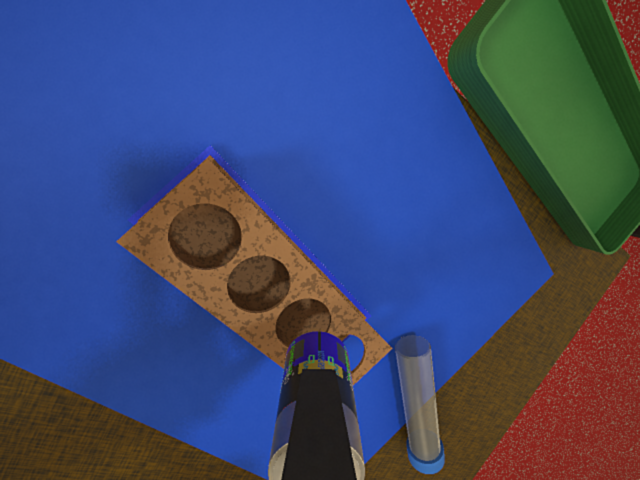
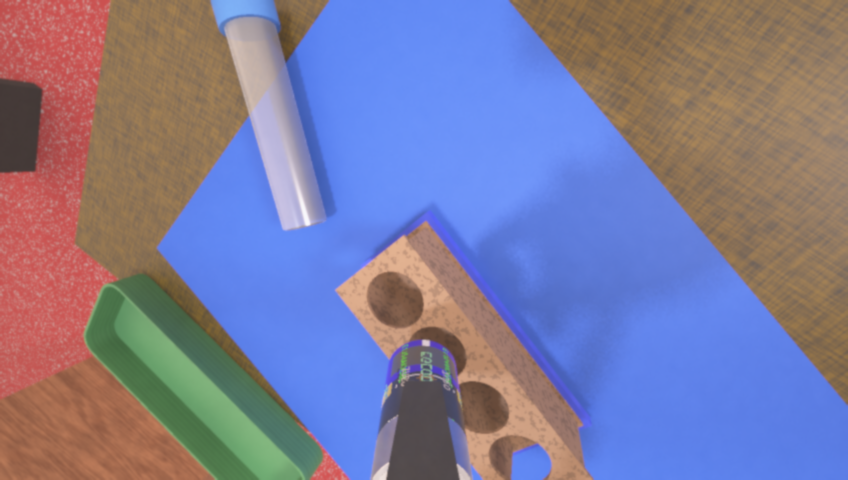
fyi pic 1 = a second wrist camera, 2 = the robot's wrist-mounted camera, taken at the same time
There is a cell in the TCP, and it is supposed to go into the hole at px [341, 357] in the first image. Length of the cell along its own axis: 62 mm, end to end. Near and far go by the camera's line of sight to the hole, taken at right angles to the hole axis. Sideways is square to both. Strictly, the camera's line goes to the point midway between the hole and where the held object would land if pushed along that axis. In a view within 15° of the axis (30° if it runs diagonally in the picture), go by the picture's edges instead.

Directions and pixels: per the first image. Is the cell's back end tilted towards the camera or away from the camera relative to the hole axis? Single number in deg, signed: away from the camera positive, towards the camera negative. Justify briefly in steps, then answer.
Tip at (317, 358)
10 mm back along its center line: (317, 371)
If it were straight, that would be at (323, 371)
The difference has a component of 2.2 px towards the camera
At about 1.55 px/mm, that's 2.2 / 1.55 = 1.4 mm
Its back end leans asin(1.4 / 10) = 8° that way, so its tip points away from the camera
Answer: -8
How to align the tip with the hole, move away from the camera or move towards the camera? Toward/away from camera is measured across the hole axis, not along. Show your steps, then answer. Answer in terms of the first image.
The first image: tip at (317, 358), hole at (341, 357)
The second image: tip at (421, 369), hole at (394, 300)
Let g be the gap along the axis, d the offset away from the first image's camera, and s the offset to the right in the first image
s ≈ -12.4 mm
In the first image it looks -5.9 mm out along the axis: 0.69 g + 0.72 d + 0.03 s = -5.9
In the second image it looks 15.0 mm out along the axis: 0.54 g - 0.39 d + 0.74 s = 15.0
Solving: g = 23.2 mm, d = -29.9 mm
Answer: away
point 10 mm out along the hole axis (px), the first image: (347, 367)
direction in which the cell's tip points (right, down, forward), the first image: [0.00, -0.28, 0.96]
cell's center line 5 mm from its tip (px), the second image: (421, 376)
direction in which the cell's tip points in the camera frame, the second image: [0.00, -0.28, 0.96]
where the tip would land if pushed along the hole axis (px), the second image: (434, 343)
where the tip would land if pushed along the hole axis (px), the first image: (305, 333)
